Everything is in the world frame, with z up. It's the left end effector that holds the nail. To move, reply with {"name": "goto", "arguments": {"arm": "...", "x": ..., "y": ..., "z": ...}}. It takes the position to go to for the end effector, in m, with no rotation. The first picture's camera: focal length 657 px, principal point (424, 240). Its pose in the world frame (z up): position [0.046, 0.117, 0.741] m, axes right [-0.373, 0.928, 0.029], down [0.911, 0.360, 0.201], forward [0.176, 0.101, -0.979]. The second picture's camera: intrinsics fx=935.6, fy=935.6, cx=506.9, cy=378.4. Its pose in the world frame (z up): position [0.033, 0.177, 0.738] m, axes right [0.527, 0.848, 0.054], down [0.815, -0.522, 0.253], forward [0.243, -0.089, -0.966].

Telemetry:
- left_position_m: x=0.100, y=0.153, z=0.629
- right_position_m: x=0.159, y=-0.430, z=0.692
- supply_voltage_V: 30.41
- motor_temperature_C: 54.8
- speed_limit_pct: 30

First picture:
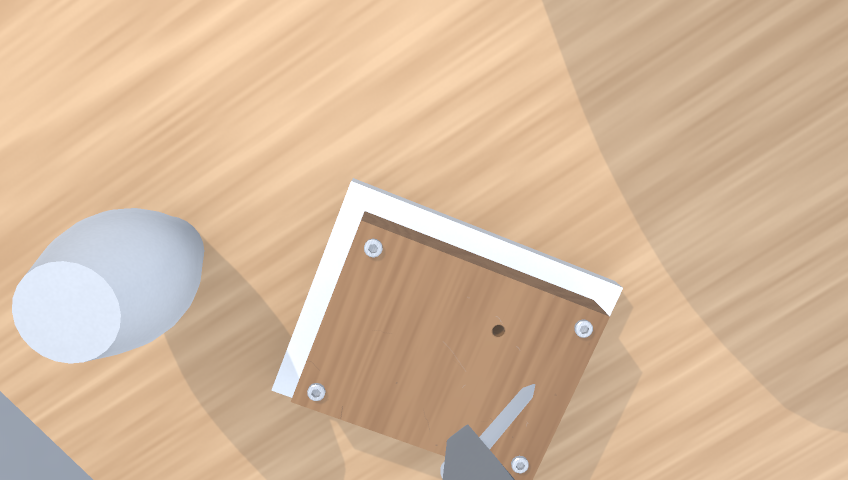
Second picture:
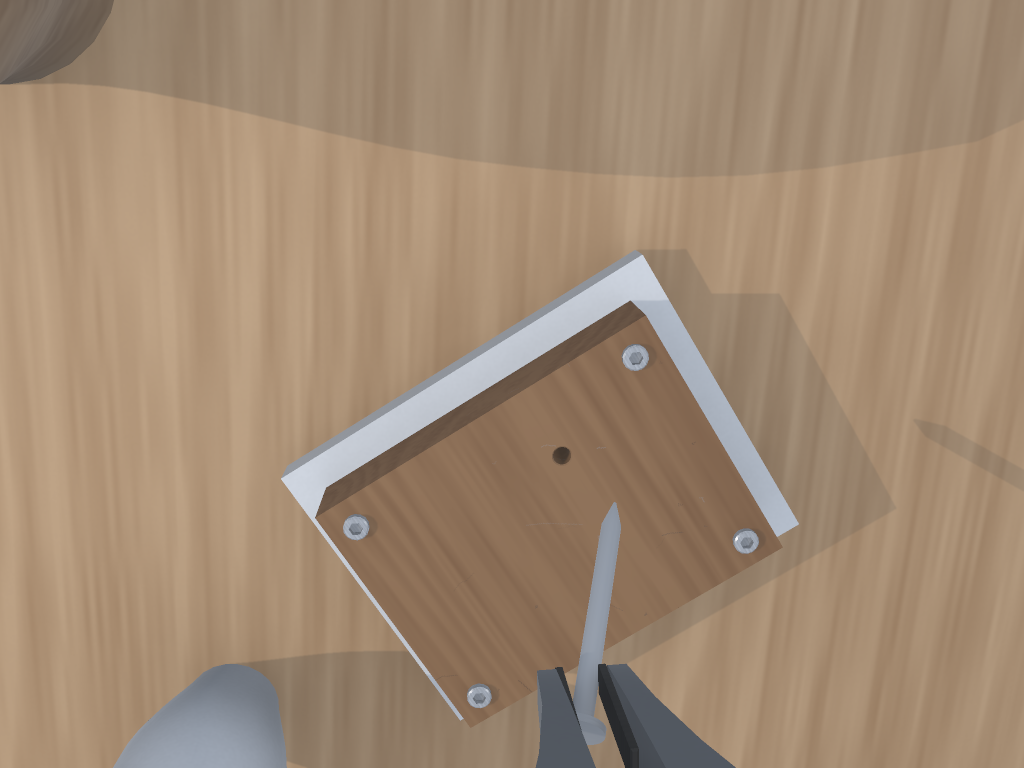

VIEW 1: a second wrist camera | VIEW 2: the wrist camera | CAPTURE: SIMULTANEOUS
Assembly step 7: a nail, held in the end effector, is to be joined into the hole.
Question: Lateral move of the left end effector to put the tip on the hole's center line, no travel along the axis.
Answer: {"name": "goto", "arguments": {"arm": "left", "x": 0.099, "y": 0.148, "z": 0.629}}

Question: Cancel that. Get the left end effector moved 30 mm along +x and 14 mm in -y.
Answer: {"name": "goto", "arguments": {"arm": "left", "x": 0.130, "y": 0.139, "z": 0.629}}
